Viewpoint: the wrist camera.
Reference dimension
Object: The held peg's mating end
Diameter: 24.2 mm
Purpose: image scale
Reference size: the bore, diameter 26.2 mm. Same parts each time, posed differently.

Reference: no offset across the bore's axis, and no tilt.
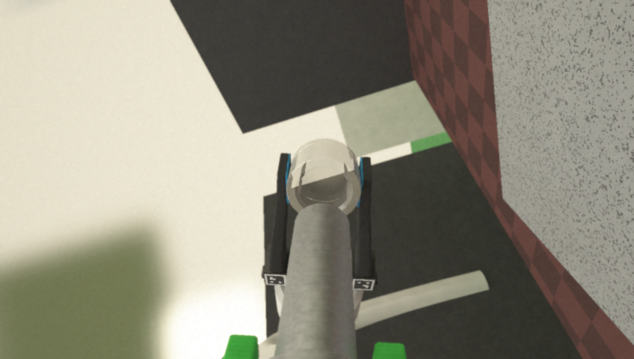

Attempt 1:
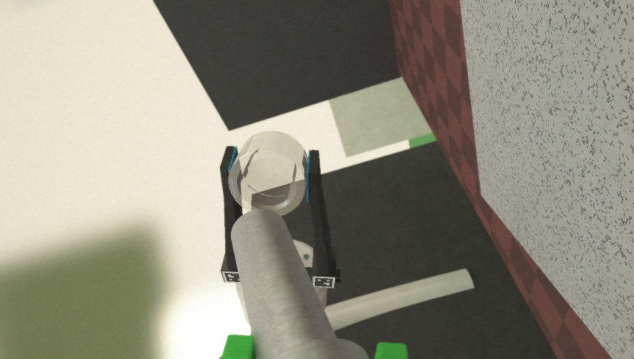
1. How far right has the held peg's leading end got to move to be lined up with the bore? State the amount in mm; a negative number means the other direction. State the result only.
-2.0
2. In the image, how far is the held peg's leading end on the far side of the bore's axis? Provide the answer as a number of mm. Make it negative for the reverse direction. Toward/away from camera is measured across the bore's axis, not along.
7.5
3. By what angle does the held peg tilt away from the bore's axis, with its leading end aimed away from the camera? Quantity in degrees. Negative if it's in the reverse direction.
9
